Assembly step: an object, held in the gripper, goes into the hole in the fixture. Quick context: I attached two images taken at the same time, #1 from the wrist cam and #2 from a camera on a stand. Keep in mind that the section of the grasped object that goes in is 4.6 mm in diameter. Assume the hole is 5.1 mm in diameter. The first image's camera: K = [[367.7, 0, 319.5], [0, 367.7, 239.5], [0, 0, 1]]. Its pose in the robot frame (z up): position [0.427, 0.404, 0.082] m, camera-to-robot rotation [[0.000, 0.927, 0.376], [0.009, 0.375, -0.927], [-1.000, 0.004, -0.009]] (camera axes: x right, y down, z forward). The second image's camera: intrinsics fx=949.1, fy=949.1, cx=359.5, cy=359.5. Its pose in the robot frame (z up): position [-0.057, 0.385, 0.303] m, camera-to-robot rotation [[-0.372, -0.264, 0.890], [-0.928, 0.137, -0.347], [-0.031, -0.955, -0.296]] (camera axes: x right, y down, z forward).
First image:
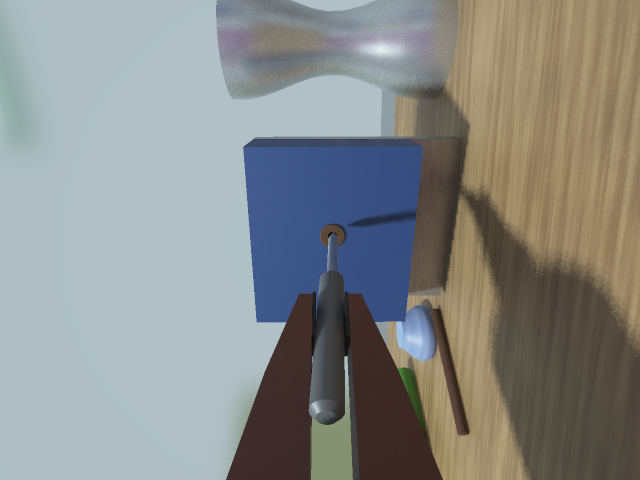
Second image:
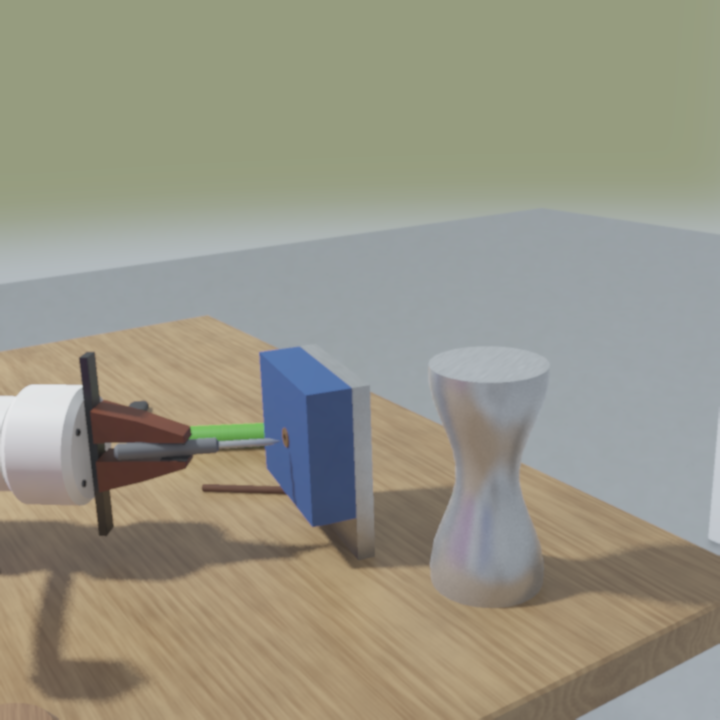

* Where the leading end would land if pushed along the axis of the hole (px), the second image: [286, 440]
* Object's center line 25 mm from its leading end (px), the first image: [332, 259]
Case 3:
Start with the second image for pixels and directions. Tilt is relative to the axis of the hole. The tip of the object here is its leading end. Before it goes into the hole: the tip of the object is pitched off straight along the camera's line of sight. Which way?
Toward the lens
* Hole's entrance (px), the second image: [284, 437]
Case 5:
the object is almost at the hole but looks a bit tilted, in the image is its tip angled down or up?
its tip is angled down.
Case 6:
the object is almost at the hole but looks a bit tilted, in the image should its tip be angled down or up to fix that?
its tip should be angled up.
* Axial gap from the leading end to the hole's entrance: 4 mm
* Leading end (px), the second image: [279, 441]
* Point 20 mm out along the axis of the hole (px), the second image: [255, 442]
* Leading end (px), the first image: [333, 232]
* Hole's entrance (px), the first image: [332, 236]
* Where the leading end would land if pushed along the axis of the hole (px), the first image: [333, 229]
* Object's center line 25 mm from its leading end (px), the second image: [241, 443]
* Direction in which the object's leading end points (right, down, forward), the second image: [0.97, -0.04, 0.24]
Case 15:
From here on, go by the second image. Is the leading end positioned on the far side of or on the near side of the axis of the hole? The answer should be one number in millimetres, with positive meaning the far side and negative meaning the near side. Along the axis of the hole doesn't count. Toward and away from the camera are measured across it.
-4
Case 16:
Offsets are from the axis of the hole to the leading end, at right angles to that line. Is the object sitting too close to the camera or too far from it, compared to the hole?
Too close
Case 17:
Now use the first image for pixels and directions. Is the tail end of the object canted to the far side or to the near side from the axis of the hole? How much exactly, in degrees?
Far side, 7°
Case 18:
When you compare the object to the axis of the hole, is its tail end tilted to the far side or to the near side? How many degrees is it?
Far side, 7°
